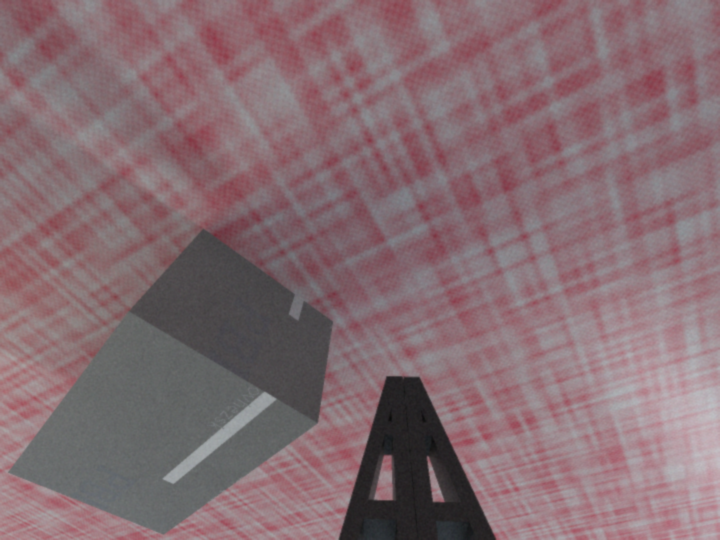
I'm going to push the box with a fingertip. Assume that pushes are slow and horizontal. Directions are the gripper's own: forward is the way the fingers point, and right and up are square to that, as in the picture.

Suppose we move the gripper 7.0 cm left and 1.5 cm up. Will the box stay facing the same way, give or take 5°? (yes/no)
no
